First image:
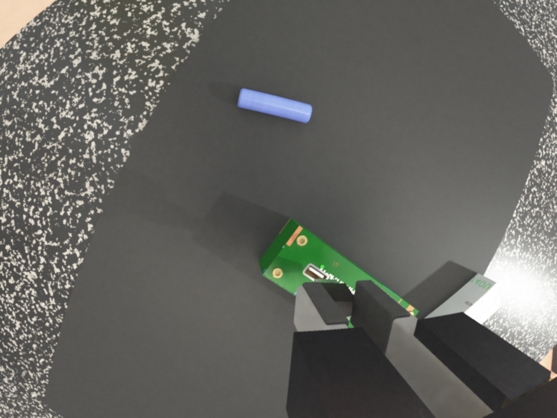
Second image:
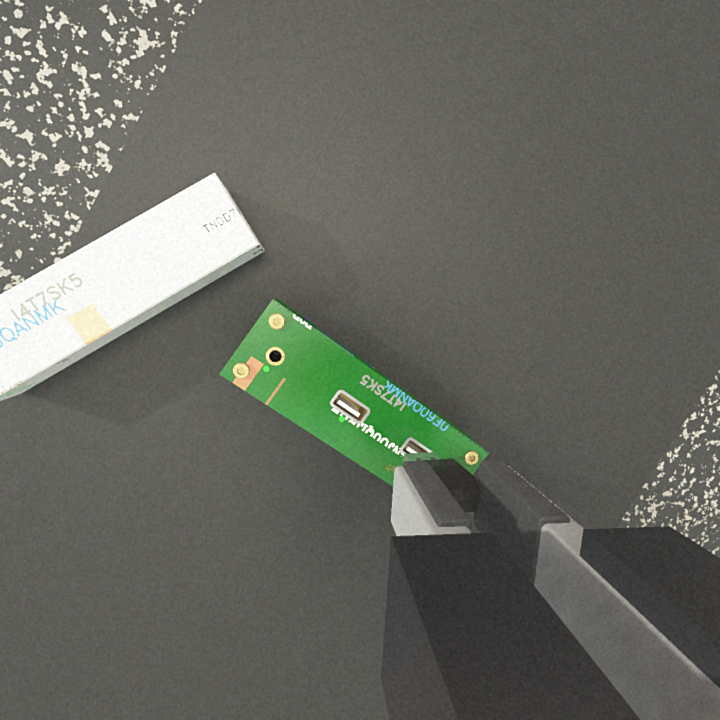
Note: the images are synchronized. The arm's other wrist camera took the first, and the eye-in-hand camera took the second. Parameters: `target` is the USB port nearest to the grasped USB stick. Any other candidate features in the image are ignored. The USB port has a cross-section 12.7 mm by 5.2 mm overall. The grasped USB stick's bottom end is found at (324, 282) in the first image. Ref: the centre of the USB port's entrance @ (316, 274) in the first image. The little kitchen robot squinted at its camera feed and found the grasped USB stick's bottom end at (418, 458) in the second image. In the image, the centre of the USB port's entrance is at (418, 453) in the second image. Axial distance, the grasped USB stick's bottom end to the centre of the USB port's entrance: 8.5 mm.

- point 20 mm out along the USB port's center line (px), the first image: (327, 289)
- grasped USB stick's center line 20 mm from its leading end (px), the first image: (332, 298)
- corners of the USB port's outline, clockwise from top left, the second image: (410, 439), (435, 456), (427, 467), (401, 450)
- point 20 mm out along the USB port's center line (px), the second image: (434, 475)
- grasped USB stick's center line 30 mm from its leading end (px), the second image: (457, 498)
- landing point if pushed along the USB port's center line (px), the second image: (412, 449)
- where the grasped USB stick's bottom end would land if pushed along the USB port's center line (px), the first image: (320, 277)
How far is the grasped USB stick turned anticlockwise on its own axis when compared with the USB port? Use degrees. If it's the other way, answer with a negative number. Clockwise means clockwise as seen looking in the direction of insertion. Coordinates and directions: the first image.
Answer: +33
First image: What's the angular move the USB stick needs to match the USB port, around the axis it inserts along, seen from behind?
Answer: 33 degrees clockwise
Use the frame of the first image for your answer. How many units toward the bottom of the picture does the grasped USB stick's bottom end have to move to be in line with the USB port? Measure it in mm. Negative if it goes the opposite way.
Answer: -2
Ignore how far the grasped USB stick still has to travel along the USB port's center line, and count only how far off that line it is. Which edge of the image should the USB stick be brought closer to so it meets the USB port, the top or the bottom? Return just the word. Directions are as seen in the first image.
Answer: top
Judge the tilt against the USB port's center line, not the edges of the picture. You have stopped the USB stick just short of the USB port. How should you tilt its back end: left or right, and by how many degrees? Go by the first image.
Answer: Right, 7°
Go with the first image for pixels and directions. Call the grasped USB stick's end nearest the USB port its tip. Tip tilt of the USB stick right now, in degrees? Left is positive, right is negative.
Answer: -7°
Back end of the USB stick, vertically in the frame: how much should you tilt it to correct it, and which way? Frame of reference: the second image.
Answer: 2°, up
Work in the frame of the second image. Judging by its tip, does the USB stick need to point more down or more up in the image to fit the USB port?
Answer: down
